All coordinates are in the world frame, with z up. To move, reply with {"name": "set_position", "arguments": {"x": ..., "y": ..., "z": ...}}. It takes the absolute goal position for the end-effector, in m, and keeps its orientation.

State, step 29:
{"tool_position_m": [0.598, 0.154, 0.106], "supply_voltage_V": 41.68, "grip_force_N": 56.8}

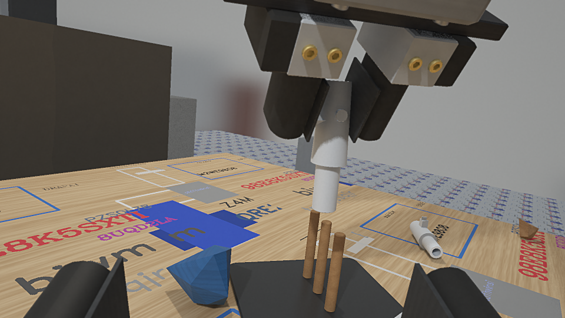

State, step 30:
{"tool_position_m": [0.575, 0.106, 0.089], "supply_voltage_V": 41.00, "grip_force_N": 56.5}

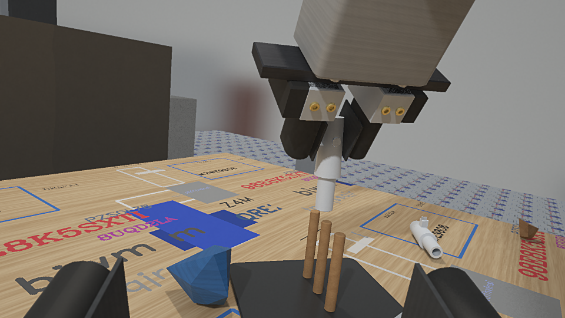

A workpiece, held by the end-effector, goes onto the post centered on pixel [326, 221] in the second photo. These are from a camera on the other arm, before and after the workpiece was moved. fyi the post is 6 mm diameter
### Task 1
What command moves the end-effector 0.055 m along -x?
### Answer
{"name": "set_position", "arguments": {"x": 0.520, "y": 0.106, "z": 0.089}}
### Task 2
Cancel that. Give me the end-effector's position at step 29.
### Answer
[0.598, 0.154, 0.106]
